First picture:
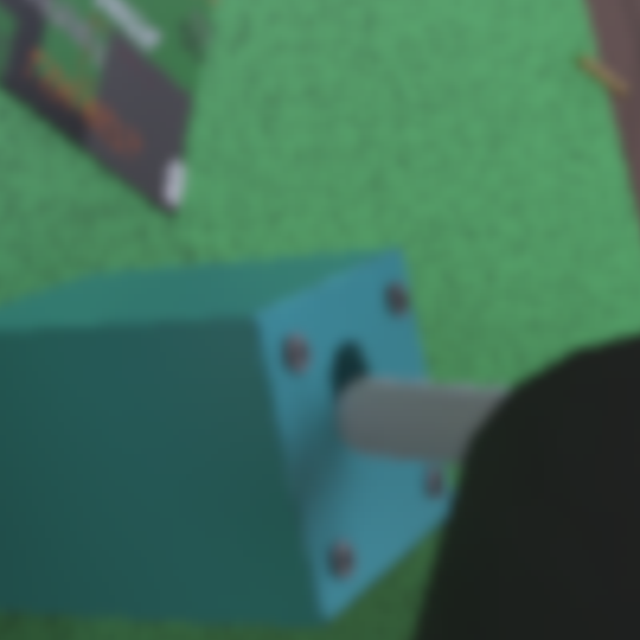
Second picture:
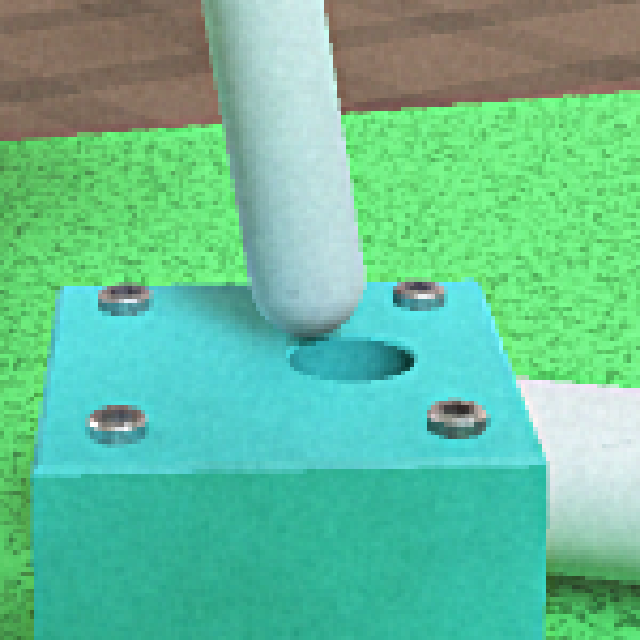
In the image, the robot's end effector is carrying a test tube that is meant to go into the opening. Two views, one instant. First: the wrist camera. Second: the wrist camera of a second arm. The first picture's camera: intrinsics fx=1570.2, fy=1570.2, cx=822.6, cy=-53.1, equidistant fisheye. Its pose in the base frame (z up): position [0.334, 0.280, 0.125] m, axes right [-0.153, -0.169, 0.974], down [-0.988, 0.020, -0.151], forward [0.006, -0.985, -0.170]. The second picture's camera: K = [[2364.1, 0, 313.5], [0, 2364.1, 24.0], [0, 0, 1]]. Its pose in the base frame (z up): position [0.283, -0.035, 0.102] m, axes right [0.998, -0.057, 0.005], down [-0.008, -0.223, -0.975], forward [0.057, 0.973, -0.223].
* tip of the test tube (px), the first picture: (338, 414)
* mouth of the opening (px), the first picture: (352, 381)
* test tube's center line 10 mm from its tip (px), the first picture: (424, 422)
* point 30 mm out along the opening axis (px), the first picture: (604, 363)
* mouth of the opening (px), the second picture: (351, 357)
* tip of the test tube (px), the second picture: (315, 330)
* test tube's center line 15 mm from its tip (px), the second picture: (285, 145)
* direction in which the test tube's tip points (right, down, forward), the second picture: [0.15, 0.94, 0.30]
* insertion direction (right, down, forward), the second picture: [0.00, 0.97, 0.22]
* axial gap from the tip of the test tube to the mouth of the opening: 0 mm
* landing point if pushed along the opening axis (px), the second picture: (315, 333)
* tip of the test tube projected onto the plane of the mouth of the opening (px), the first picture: (336, 414)
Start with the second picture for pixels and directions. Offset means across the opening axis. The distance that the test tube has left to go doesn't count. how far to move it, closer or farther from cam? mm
closer, 5 mm
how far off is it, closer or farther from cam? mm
farther, 5 mm
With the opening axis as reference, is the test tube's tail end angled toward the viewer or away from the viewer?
toward
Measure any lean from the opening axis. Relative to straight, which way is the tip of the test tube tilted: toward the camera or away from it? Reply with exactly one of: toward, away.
away
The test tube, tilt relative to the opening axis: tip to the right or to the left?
right
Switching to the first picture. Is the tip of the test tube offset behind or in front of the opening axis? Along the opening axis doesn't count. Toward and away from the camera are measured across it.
in front
